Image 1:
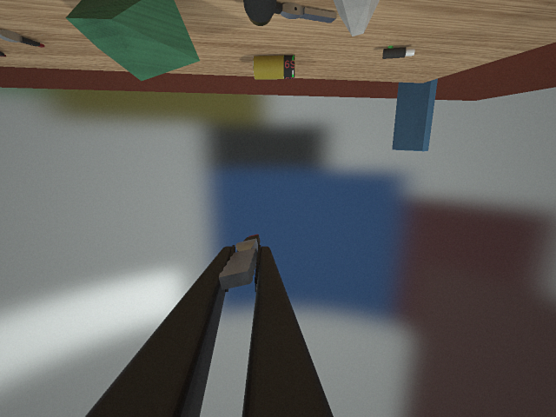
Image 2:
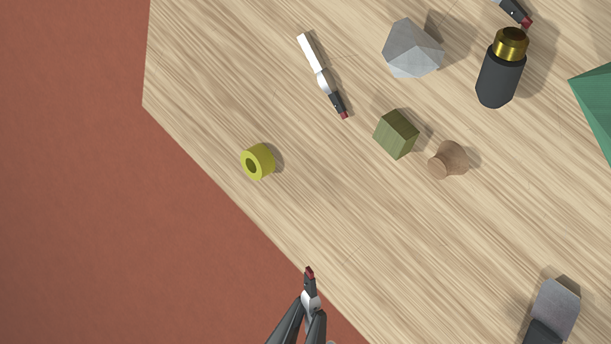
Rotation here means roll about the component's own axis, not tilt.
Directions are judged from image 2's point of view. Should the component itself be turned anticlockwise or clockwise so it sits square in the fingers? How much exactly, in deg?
Anticlockwise, 12.9°
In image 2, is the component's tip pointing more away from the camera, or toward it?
Toward
